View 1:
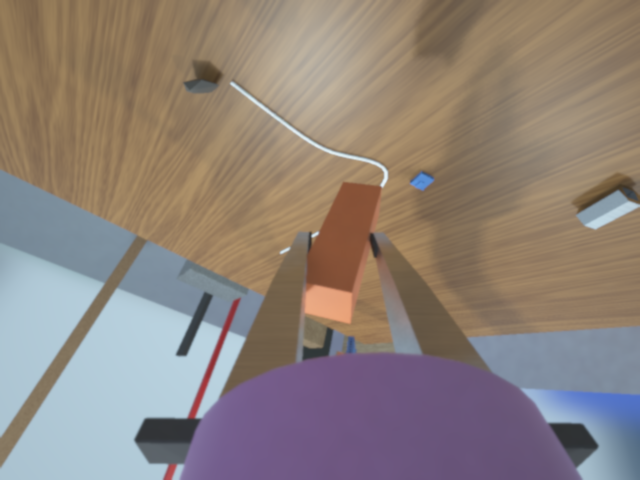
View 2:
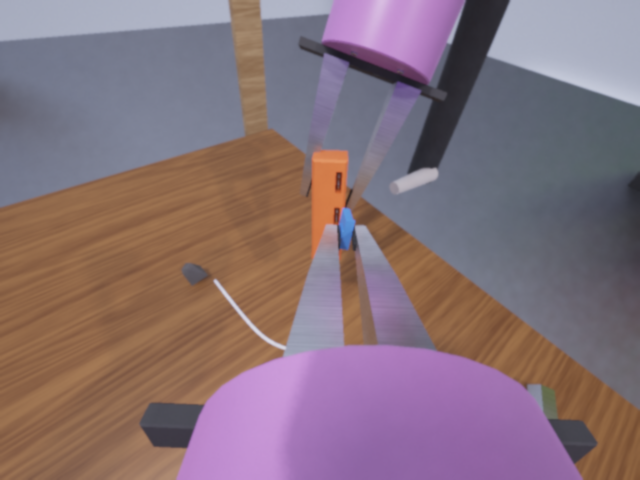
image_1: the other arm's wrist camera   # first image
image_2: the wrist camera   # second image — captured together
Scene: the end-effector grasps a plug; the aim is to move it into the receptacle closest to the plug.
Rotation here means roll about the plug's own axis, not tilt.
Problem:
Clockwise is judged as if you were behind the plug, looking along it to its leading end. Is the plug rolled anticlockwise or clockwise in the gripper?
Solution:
Clockwise
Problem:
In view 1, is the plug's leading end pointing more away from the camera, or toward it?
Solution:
Toward
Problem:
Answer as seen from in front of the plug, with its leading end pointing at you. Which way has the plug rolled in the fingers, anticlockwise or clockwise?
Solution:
Anticlockwise
